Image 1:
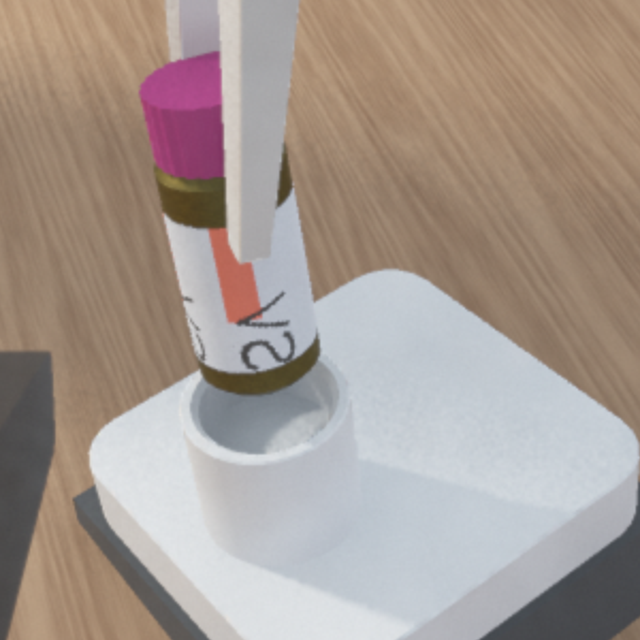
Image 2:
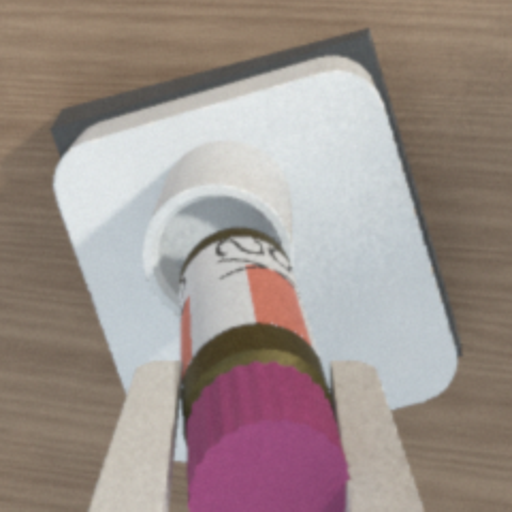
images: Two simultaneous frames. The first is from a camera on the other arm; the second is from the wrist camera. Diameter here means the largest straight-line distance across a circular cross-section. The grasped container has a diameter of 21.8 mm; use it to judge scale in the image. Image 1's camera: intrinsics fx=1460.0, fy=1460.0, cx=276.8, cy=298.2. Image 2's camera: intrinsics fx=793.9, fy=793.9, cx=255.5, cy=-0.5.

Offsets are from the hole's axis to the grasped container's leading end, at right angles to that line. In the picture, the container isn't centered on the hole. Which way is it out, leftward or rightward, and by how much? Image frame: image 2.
Rightward, 4.1 mm
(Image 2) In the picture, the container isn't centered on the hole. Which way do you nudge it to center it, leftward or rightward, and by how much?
Leftward, 4.1 mm
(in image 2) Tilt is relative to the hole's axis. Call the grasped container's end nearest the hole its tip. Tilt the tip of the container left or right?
Right
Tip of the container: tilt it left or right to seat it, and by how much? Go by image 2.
Right by 8°
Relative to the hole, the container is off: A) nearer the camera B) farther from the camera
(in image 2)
B
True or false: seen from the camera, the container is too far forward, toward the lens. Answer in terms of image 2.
False
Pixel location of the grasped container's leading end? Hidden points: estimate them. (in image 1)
(261, 364)
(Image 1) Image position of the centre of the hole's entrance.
(264, 399)
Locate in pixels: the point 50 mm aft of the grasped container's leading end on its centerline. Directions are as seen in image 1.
(210, 113)
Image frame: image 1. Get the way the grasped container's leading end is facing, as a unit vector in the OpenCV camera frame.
[0.15, 0.82, 0.55]
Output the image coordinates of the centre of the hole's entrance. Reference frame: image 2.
(217, 258)
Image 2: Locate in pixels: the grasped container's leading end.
(235, 275)
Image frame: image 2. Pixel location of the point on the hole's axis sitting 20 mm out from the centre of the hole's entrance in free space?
(207, 311)
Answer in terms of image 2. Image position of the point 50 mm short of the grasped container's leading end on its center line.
(265, 460)
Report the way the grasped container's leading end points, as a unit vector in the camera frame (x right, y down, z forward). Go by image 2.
[-0.10, -0.15, 0.98]
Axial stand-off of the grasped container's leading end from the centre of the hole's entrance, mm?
4.4 mm
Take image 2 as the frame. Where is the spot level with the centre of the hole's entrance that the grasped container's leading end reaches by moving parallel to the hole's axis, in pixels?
(236, 264)
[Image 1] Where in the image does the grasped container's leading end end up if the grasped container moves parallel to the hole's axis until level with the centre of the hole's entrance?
(264, 382)
